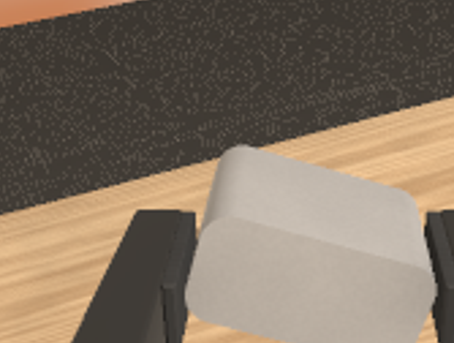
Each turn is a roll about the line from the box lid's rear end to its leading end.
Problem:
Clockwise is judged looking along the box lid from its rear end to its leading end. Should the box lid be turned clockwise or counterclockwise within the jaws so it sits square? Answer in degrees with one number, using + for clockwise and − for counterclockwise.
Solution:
-17

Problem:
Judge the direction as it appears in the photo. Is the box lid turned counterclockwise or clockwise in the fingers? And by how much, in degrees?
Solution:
clockwise, 17 degrees

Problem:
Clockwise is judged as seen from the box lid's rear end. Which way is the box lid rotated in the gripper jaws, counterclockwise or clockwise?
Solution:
clockwise

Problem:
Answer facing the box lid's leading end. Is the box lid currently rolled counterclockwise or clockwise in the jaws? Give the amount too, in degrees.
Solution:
counterclockwise, 17 degrees
